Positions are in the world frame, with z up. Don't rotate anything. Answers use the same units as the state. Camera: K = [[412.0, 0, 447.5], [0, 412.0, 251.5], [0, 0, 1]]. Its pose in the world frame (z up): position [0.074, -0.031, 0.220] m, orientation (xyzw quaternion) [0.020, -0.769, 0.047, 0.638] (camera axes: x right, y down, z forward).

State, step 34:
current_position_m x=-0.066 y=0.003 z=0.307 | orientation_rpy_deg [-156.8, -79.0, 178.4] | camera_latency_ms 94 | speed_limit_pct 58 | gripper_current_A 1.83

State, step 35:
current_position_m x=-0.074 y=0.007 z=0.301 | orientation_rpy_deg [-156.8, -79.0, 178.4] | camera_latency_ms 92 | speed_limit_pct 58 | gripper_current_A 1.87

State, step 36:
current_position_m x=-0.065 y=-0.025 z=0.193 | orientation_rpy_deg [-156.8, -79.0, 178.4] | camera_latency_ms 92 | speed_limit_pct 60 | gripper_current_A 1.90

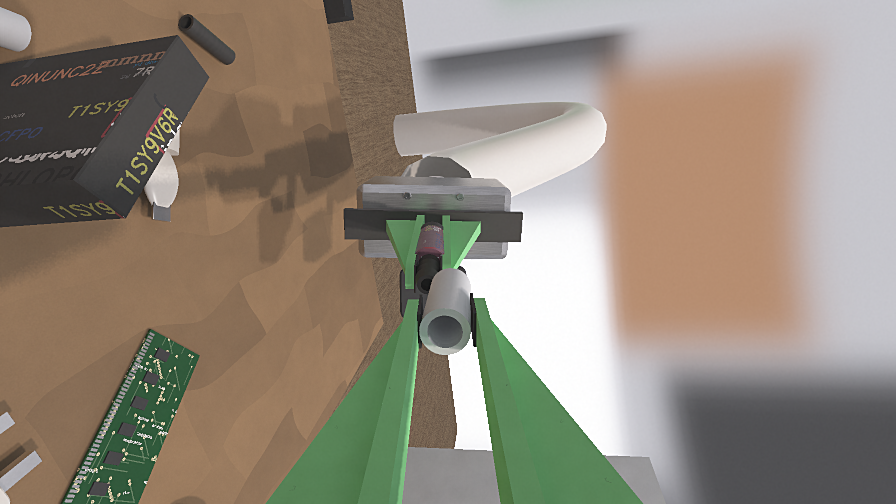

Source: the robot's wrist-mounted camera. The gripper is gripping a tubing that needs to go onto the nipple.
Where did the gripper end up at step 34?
x=-0.066 y=0.003 z=0.307

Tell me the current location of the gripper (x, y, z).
x=-0.065 y=-0.025 z=0.193
